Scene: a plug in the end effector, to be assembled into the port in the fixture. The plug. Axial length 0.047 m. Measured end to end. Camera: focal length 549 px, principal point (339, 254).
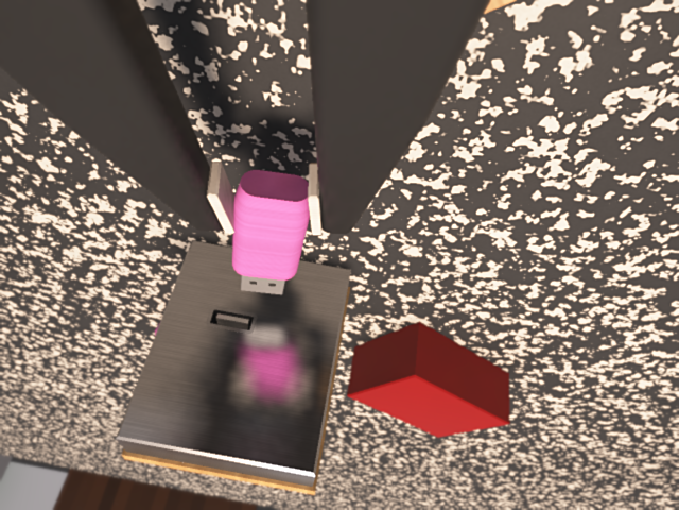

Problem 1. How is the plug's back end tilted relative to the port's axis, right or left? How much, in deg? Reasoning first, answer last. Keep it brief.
Tip at (262, 286)
30 mm back along its center line: (269, 228)
If it were straight, that would be at (259, 223)
The difference has a component of 9.5 px right
At about 4.13 px/mm, that's 9.5 / 4.13 = 2.3 mm
Its back end leans asin(2.3 / 30) = 4° that way, so its tip points left
=> 4° right
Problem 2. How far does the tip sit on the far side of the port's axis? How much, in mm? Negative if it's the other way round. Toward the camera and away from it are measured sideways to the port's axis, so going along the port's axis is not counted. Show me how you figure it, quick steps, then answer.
Tip at (262, 286), port at (231, 319)
Gap along the axis ≈ 11.6 mm
Pushed straight in, it lands at (263, 305)
Its miss has a component of 11.2 px farther from the camera
Scale that way ≈ 2.92 px/mm
Offset = 11.2 / 2.92 = 3.8 mm
=> 3.8
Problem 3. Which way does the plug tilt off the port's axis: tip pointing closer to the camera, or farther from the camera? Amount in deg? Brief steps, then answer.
Tip at (262, 286)
30 mm back along its center line: (269, 228)
If it were straight, that would be at (259, 223)
The difference has a component of 6.1 px closer to the camera
At about 3.3 px/mm, that's 6.1 / 3.3 = 1.8 mm
Its back end leans asin(1.8 / 30) = 3° that way, so its tip points farther from the camera
=> 3° farther
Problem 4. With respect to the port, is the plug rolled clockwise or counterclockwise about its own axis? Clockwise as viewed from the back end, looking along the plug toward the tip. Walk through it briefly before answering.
Across its tip, its midline runs from (241, 283) to (283, 288)
Matched to the port, that would run from (241, 281) to (282, 290)
So it's rolled about 8° counterclockwise
=> Counterclockwise
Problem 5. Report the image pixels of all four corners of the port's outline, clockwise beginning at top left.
(214, 309), (253, 316), (249, 330), (209, 323)
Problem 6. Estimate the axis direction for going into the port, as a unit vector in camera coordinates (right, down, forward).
[-0.09, 0.56, 0.83]
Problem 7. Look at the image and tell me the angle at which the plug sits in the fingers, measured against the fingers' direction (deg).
15
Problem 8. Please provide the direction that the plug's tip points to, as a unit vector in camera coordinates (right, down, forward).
[-0.18, 0.51, 0.84]
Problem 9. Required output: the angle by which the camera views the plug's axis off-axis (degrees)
28
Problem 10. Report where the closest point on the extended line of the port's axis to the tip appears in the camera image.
(229, 301)
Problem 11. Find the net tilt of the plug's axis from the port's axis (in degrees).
6
